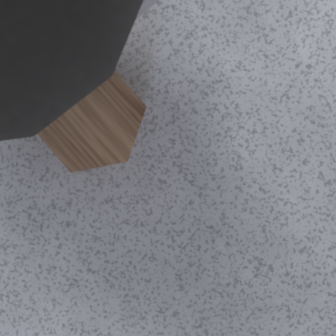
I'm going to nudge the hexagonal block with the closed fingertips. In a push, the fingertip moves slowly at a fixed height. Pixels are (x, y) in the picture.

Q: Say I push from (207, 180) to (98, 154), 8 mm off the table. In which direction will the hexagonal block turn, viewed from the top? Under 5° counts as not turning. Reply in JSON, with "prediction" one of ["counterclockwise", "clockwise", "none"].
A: {"prediction": "clockwise"}
